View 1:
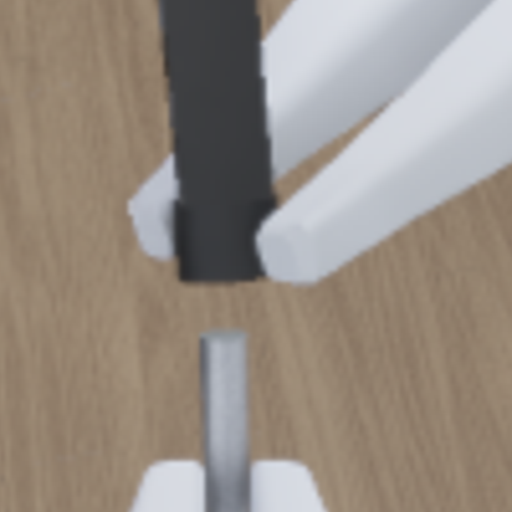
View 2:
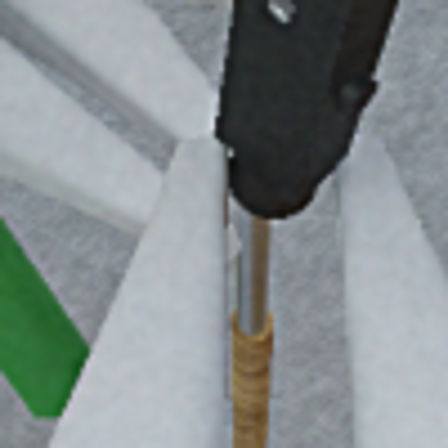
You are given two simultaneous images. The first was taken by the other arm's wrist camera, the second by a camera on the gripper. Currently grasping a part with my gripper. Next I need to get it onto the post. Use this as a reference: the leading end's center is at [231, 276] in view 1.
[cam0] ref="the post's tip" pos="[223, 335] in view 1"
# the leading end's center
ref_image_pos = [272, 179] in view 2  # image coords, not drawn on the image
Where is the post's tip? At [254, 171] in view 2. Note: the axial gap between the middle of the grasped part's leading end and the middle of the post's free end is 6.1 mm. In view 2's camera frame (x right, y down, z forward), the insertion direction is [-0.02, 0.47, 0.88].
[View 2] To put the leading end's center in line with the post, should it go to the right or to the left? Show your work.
Leading end at [272, 179], post at [254, 171]
Gap along the axis ≈ 6.1 mm
Pushed straight on, it lands at [271, 199]
Its miss has a component of 17.8 px to the right
Scale that way ≈ 6.77 px/mm
Offset = 17.8 / 6.77 = 2.6 mm
Final answer: left

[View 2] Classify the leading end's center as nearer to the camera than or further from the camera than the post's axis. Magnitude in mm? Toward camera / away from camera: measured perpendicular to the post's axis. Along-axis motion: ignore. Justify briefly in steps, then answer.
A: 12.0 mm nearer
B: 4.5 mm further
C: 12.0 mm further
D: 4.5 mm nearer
View 2: leading end at [272, 179], post at [254, 171]
View 1: leading end at [231, 276], post at [223, 335]
Let g be the gap along the axis, d the offset away from view 2's camera, and s the offset to the right in view 2
s ≈ 2.6 mm
In view 2 it looks -1.1 mm out along the axis: 0.48 g + 0.88 d - 0.01 s = -1.1
In view 1 it looks 7.1 mm out along the axis: 0.97 g - 0.17 d + 0.16 s = 7.1
Solving: g = 6.1 mm, d = -4.5 mm
Final answer: D

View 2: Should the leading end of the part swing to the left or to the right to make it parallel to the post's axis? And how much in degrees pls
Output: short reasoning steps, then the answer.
Leading end at [272, 179]
30 mm back along its center line: [299, 66]
If it were straight, that would be at [276, 65]
The difference has a component of 22.6 px to the right
At about 8.08 px/mm, that's 22.6 / 8.08 = 2.8 mm
Its back end leans asin(2.8 / 30) = 5° that way, so its leading end points to the left
Final answer: 5° right
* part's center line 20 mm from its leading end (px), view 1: [216, 108]
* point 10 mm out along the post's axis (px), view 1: [220, 252]
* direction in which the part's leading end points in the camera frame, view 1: [0.10, 0.96, 0.25]
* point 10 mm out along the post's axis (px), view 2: [254, 138]
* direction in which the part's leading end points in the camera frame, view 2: [-0.11, 0.47, 0.88]
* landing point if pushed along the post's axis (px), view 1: [233, 325]

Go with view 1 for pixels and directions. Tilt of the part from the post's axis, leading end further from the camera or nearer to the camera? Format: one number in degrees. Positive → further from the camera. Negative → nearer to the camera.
-4

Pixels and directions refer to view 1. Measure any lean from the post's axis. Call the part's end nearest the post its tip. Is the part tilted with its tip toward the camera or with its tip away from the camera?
It's tilted 4° with its tip toward the camera.
